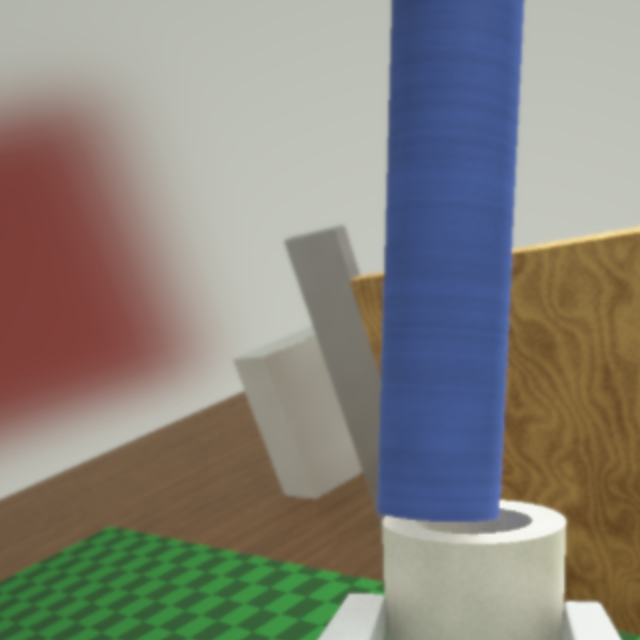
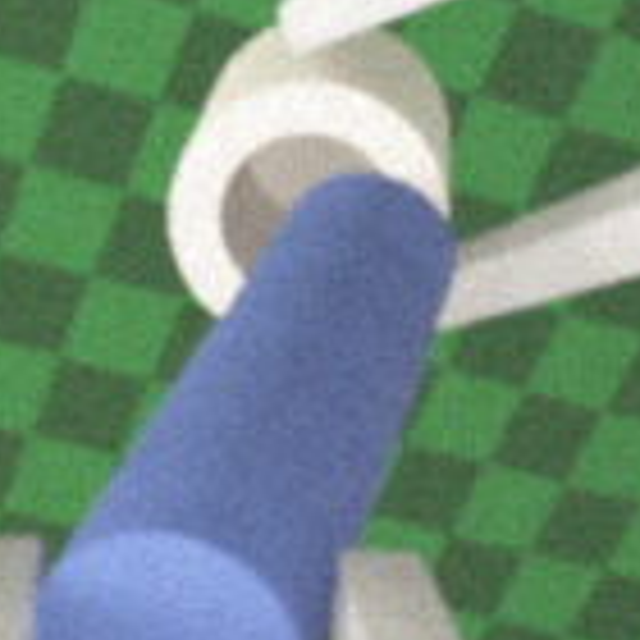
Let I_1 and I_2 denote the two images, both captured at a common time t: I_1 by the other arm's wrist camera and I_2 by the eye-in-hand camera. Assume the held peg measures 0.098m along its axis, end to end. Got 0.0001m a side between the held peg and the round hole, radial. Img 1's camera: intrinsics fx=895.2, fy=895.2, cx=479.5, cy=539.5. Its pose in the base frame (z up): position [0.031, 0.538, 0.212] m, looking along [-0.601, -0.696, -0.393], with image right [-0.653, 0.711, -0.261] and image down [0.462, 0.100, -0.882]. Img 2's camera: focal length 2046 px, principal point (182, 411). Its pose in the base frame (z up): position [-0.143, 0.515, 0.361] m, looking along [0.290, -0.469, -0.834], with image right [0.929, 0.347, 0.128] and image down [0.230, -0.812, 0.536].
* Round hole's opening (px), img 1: (474, 519)
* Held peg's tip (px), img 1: (438, 513)
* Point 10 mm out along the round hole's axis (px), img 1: (474, 464)
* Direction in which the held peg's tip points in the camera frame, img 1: [-0.05, 0.99, 0.16]
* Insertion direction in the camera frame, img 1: [0.00, 0.97, 0.26]
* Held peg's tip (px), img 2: (366, 258)
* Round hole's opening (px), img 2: (308, 220)
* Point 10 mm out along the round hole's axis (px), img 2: (302, 246)
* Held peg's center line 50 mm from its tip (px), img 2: (285, 419)
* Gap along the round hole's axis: 2 mm
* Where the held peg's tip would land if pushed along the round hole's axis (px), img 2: (366, 252)
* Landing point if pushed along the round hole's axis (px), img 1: (438, 526)
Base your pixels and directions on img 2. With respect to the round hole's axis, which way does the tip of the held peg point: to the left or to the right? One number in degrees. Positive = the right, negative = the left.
6.4
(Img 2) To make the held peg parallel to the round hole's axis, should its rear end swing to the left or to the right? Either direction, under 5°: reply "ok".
Right
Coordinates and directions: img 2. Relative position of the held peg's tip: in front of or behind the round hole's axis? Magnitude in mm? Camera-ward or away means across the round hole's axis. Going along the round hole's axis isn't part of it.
Behind, 3 mm
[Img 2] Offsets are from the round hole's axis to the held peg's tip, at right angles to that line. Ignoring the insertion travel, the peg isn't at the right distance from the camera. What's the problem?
It's too far from the camera.
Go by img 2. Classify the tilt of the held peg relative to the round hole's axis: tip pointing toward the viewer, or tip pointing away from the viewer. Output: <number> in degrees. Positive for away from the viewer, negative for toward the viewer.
-0.9
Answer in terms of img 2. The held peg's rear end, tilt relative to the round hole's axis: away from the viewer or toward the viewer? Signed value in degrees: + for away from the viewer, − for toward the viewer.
0.9
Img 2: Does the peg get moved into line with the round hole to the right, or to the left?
left
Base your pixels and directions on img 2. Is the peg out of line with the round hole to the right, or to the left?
right
